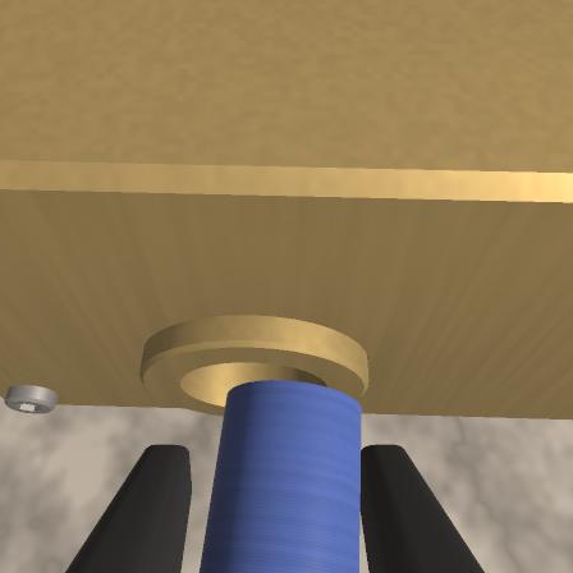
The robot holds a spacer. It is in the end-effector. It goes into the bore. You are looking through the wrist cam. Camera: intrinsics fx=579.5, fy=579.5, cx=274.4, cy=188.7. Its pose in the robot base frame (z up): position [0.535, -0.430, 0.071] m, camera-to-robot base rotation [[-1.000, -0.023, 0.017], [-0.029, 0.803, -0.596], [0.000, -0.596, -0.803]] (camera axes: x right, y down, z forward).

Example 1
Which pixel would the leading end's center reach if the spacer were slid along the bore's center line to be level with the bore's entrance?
(293, 397)
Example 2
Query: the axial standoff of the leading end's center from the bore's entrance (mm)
0.7 mm
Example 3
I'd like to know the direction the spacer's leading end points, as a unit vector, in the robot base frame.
[-0.08, -1.00, -0.02]
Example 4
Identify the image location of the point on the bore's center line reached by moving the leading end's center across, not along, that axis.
(253, 396)
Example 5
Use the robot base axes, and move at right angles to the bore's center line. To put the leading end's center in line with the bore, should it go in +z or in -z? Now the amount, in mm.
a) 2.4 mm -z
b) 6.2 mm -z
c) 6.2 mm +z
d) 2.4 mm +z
d
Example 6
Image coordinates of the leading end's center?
(293, 404)
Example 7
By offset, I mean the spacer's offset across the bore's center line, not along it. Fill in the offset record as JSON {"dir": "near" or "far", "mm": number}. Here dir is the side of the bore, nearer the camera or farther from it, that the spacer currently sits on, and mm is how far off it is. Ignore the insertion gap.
{"dir": "far", "mm": 2.3}
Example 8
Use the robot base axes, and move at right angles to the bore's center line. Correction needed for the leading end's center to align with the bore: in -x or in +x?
+x
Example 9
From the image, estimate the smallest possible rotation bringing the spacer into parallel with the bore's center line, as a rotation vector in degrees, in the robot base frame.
[-1, 0, 5]
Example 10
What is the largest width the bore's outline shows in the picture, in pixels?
147 px
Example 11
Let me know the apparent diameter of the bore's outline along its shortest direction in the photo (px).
47 px
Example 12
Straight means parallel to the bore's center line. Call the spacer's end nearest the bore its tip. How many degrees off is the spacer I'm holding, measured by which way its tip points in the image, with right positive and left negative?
5°
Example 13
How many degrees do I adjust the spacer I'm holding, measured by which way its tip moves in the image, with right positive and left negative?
-5°
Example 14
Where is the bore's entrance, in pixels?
(254, 388)
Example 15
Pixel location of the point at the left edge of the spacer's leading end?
(227, 397)
